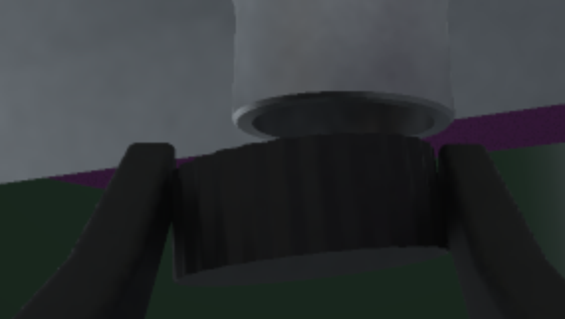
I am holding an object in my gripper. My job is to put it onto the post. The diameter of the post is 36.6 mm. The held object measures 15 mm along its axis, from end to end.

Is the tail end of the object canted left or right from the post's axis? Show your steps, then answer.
Leading end at (302, 165)
10 mm back along its center line: (309, 231)
If it were straight, that would be at (302, 231)
The difference has a component of 6.8 px right
At about 6.44 px/mm, that's 6.8 / 6.44 = 1.1 mm
Its tail end leans asin(1.1 / 10) = 6° that way, so its leading end points left
=> right
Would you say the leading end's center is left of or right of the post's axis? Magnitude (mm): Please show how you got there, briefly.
Leading end at (302, 165), post at (342, 124)
Gap along the axis ≈ 6.6 mm
Pushed straight on, it lands at (302, 123)
Its miss has a component of 40.4 px left
Scale that way ≈ 6.08 px/mm
Offset = 40.4 / 6.08 = 6.6 mm
=> left, 6.6 mm
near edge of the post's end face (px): (345, 97)
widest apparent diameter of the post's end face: 213 px
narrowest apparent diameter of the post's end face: 50 px
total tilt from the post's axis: 6°
